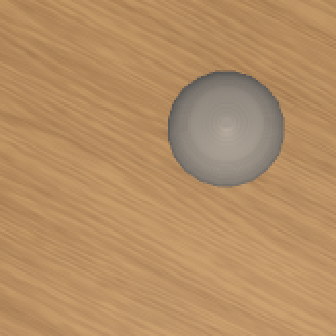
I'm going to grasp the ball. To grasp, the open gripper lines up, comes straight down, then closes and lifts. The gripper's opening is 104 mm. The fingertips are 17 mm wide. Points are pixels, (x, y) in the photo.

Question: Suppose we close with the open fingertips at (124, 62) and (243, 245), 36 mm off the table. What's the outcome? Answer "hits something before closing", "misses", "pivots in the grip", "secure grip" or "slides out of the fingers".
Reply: slides out of the fingers
